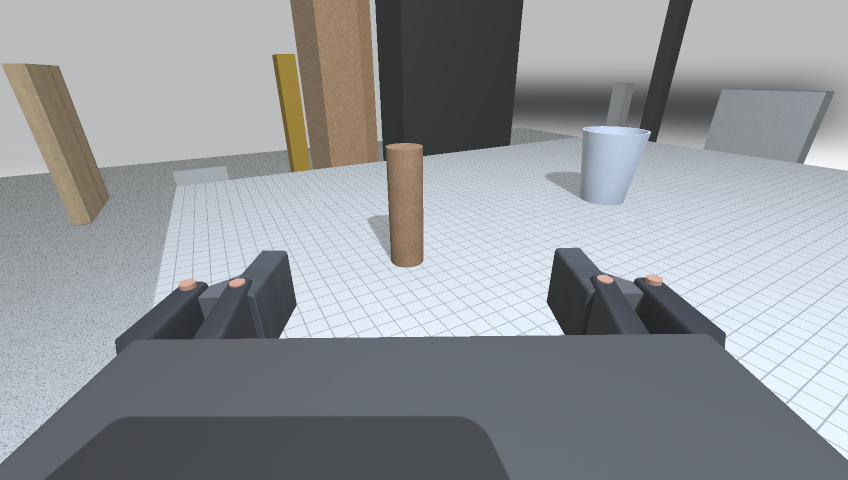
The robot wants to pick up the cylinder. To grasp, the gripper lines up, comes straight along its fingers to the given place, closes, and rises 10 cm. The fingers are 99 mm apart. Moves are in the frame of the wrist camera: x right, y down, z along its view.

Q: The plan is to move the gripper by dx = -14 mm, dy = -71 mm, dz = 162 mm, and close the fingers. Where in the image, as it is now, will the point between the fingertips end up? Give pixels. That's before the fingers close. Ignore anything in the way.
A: (405, 172)

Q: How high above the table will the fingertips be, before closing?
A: 96 mm

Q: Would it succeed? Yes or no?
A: No
